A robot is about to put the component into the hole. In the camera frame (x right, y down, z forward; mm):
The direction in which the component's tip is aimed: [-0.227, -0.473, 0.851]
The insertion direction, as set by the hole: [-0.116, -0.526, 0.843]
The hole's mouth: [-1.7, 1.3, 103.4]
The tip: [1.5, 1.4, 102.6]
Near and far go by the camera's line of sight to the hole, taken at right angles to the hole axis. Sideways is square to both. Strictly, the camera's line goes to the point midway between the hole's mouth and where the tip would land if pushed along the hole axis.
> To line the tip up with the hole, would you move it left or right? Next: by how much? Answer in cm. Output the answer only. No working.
Left, 0.30 cm
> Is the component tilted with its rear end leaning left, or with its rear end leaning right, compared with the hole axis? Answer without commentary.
Right
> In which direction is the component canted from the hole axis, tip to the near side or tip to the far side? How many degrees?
Far side, 1.7°
